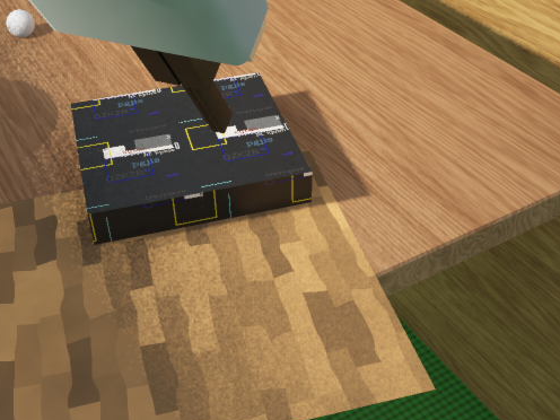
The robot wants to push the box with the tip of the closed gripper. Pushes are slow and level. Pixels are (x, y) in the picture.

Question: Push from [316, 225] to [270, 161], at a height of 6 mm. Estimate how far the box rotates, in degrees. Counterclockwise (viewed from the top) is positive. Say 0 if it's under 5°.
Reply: 21
